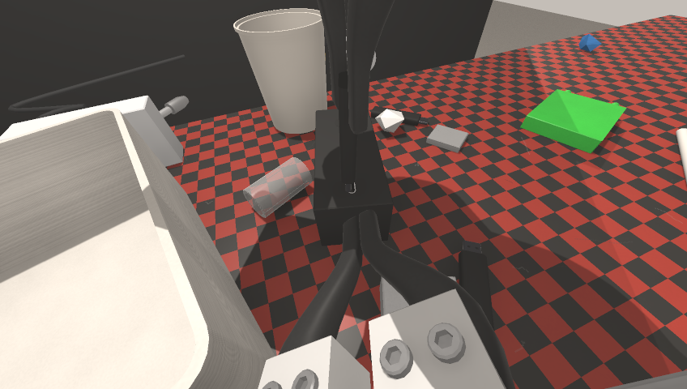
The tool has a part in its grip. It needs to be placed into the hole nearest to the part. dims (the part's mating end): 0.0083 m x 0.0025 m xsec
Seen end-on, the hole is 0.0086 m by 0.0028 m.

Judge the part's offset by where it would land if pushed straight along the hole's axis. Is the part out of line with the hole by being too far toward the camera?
Yes
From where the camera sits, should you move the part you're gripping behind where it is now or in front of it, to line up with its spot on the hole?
Behind
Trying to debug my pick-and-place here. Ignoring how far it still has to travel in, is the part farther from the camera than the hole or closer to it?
Closer
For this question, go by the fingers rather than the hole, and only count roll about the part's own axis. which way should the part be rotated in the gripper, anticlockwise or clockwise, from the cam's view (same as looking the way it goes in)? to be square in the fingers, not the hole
anticlockwise
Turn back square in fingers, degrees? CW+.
-19°
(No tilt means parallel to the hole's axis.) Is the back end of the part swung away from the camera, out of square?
No
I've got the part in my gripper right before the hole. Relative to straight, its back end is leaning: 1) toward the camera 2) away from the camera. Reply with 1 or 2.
1
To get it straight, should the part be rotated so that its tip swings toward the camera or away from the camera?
Toward the camera
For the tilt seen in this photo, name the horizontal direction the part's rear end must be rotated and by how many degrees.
Left, 2°
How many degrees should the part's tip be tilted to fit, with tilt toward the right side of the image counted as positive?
2°
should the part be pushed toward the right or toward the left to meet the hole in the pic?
toward the right
